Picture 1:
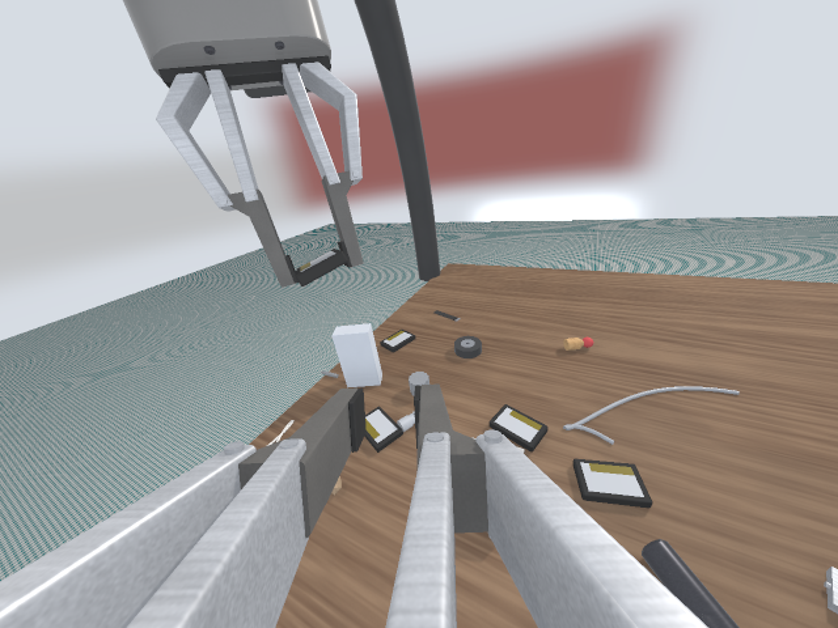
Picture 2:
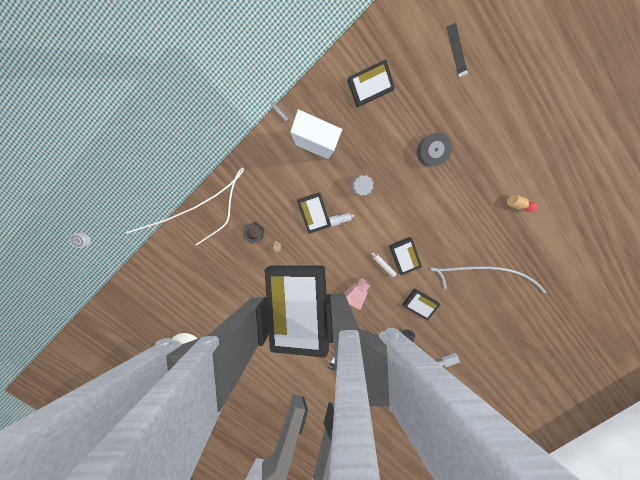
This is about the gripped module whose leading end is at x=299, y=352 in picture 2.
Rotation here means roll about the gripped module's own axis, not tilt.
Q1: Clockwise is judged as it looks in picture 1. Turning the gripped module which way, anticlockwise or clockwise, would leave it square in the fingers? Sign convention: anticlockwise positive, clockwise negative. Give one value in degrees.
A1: -12.9
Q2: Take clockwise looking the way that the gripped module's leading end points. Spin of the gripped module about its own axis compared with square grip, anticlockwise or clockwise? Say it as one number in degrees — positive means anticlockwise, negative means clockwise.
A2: -12.9
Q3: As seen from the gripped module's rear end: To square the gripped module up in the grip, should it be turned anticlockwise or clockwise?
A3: Anticlockwise
